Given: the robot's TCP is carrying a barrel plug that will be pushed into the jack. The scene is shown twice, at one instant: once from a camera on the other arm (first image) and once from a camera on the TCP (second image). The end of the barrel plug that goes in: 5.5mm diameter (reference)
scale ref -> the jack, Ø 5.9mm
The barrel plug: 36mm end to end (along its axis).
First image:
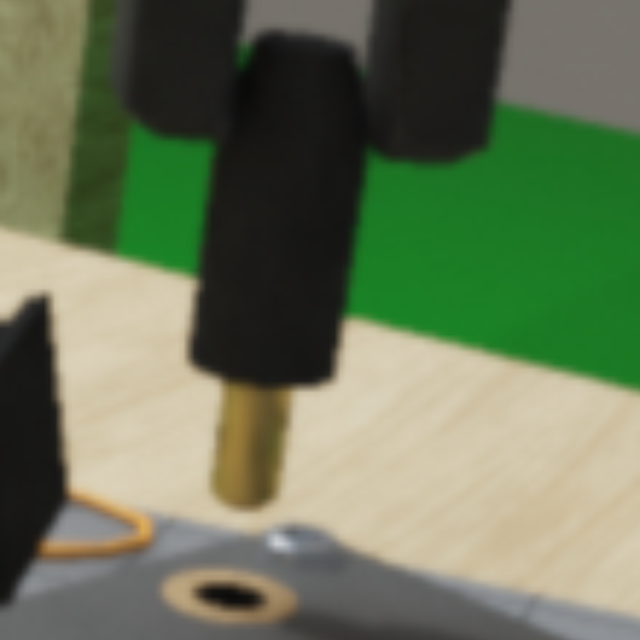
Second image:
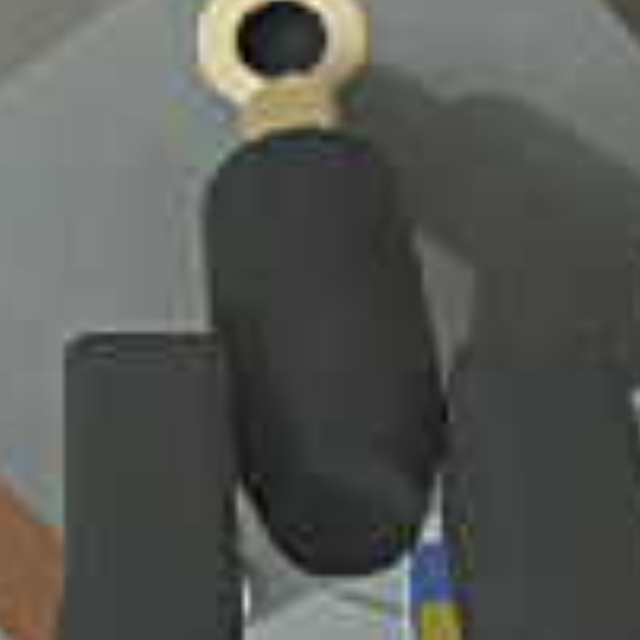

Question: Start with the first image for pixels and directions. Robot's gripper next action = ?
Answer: It's lined up and straight, so guide it straight in.
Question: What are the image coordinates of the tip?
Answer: (242, 502)
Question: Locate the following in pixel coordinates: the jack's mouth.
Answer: (229, 596)
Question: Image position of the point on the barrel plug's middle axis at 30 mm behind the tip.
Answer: (294, 122)
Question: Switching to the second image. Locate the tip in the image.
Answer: (289, 107)
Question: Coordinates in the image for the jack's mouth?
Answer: (280, 39)
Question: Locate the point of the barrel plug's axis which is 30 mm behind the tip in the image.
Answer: (334, 434)
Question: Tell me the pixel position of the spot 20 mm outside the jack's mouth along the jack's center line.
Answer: (306, 227)
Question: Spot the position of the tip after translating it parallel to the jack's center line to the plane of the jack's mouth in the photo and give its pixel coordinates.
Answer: (280, 39)
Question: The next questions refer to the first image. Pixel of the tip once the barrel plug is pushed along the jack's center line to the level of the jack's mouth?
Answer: (229, 596)
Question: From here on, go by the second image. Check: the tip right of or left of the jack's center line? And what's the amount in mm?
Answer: 0.0 mm
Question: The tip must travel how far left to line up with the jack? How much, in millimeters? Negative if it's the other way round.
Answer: 0.0
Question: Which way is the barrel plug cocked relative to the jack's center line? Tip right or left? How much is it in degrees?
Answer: 0°
